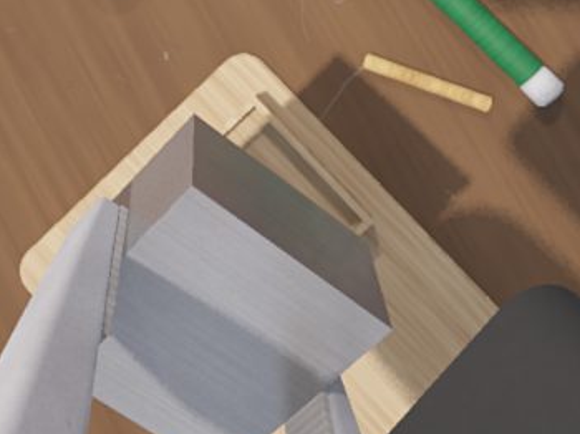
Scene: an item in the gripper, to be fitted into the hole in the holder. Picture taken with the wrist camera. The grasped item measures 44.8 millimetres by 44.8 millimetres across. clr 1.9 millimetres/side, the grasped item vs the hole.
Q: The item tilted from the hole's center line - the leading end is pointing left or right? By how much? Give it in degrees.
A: Left, 7.3 degrees
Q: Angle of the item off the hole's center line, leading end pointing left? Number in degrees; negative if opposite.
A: 7.3
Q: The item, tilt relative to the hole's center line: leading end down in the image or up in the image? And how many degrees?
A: Up, 23.6 degrees
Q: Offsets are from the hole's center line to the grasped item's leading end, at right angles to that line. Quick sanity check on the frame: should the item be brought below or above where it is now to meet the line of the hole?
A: Below
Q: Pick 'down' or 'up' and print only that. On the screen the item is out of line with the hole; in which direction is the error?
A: up
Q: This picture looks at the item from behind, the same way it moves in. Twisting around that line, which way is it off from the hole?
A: Counterclockwise.
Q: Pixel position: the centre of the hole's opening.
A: (252, 216)
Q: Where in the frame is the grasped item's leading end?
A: (208, 253)
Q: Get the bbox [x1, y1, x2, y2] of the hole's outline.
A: [143, 105, 364, 327]
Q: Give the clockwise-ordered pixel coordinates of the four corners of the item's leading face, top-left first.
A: (194, 112), (367, 242), (220, 376), (50, 265)
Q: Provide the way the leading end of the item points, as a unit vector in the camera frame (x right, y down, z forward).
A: [-0.01, -0.37, 0.93]
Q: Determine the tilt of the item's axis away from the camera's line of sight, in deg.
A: 37.1 degrees
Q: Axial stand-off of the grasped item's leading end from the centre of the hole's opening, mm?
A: Unclear from nearly end-on: roughly 85 to 113 mm. A look from the side would help.
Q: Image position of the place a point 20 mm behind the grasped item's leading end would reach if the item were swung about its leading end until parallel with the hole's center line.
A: (193, 280)
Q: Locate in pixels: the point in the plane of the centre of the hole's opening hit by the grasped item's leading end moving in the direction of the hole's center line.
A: (249, 179)
